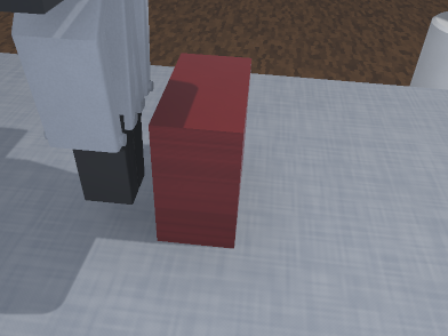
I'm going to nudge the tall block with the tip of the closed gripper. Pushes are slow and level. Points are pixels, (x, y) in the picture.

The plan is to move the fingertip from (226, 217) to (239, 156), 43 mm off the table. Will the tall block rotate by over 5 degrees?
Yes
